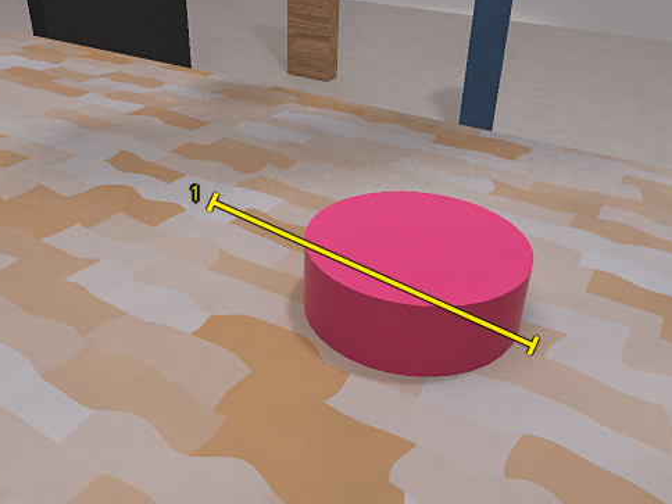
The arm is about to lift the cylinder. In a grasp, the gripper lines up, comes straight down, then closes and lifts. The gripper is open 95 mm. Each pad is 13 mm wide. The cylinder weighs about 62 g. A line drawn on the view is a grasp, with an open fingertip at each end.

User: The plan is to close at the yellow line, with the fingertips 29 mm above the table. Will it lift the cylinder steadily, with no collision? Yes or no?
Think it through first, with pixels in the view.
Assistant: Open fingertips: (212, 202) and (533, 345)
Way in: clear.
Between the pads: nothing. They close 7 mm short of it.
Answer: No
